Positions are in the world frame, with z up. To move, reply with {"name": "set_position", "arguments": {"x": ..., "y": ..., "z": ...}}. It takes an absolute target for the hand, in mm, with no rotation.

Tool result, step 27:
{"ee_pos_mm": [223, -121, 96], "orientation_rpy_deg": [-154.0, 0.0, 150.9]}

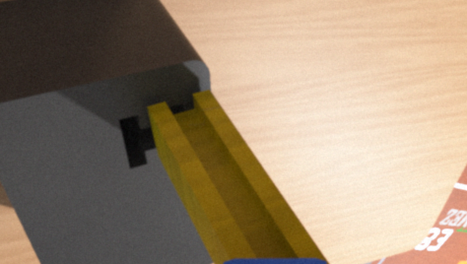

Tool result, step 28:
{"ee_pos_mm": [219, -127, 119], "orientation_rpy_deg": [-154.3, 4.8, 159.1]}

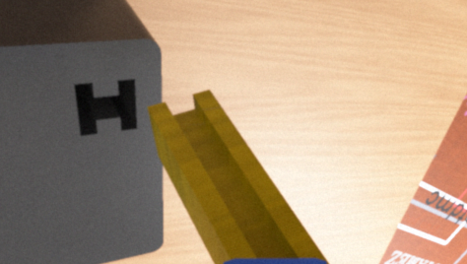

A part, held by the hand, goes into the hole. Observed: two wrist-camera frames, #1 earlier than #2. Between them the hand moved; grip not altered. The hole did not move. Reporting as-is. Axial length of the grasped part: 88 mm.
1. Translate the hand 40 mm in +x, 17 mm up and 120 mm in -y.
{"name": "set_position", "arguments": {"x": 259, "y": -247, "z": 136}}
